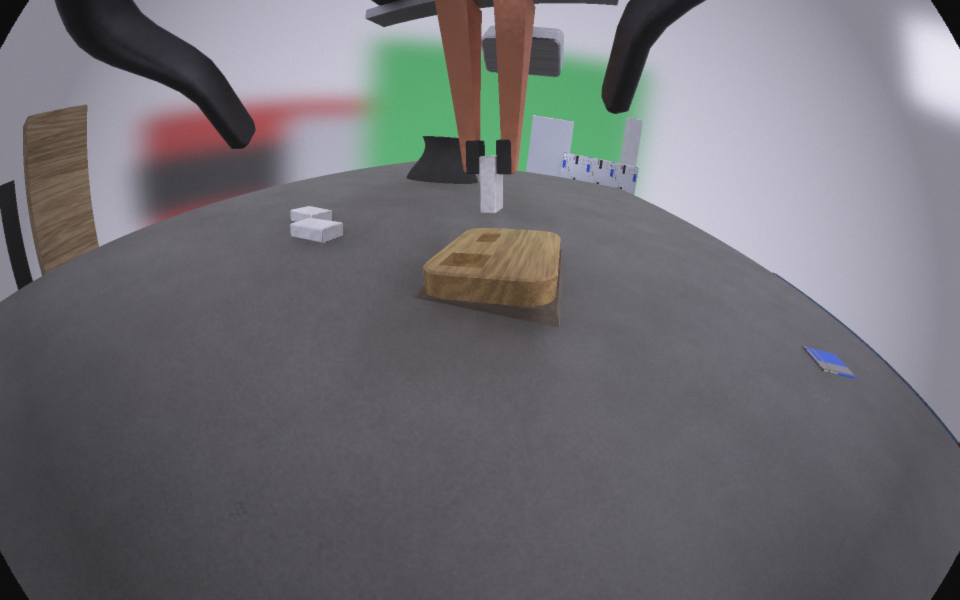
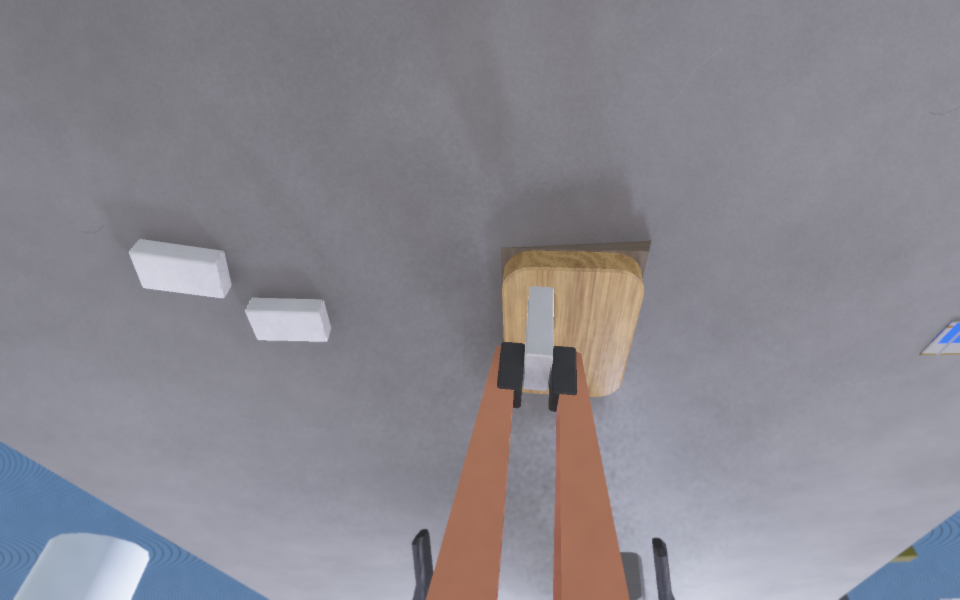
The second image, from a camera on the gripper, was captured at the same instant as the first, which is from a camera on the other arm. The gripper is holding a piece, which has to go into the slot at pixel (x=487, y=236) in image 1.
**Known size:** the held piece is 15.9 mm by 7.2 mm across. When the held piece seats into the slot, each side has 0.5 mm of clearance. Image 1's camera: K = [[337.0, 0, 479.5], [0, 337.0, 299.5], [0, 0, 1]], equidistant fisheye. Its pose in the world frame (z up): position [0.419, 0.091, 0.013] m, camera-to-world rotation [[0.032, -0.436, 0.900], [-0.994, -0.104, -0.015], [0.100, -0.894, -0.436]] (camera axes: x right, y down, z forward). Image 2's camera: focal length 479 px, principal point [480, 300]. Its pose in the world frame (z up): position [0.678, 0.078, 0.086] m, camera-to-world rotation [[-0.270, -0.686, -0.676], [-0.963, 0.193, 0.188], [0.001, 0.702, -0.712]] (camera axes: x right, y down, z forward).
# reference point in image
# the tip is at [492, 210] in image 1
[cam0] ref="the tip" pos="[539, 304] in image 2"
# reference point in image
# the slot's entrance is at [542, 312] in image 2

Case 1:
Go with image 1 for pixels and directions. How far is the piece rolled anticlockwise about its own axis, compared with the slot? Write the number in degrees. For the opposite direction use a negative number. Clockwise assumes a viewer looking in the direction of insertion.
-2
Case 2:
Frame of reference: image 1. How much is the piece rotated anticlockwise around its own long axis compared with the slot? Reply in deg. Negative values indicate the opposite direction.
-2
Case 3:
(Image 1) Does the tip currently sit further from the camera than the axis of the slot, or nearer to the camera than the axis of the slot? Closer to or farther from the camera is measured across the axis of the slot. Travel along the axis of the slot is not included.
further
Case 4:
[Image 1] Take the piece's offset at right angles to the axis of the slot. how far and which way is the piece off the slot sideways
2 mm right
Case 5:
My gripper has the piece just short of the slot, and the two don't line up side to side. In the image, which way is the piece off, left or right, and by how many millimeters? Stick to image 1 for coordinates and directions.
Right, 2 mm
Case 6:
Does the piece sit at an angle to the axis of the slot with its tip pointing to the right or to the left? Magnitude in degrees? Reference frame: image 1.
right, 1°
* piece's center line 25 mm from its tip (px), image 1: [491, 156]
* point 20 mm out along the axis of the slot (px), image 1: [487, 191]
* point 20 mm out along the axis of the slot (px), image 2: [541, 359]
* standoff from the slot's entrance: 10 mm
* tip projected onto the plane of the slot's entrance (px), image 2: [540, 282]
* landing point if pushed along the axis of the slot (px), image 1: [492, 230]
